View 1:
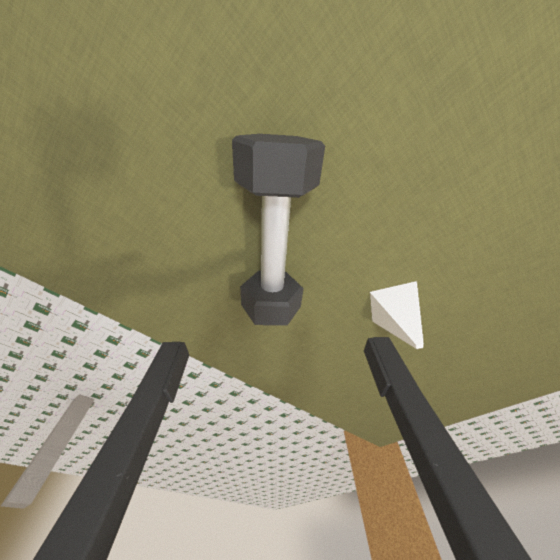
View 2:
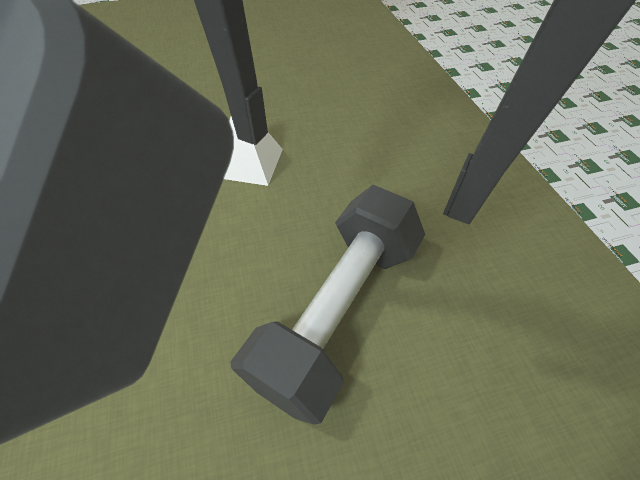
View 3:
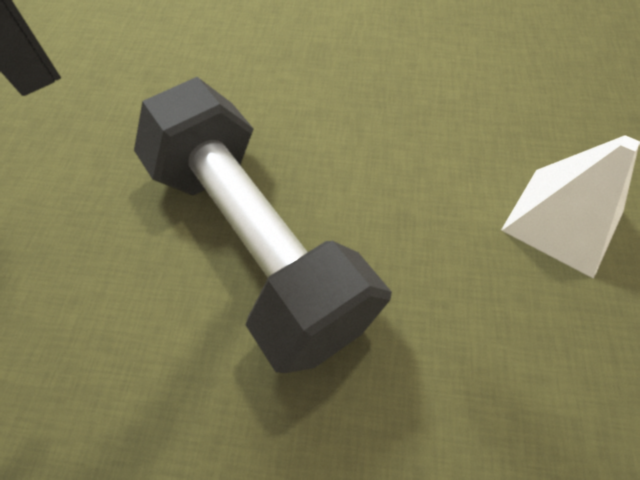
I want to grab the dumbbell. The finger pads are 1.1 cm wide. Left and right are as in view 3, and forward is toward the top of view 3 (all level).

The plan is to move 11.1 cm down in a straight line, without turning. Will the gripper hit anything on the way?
No.
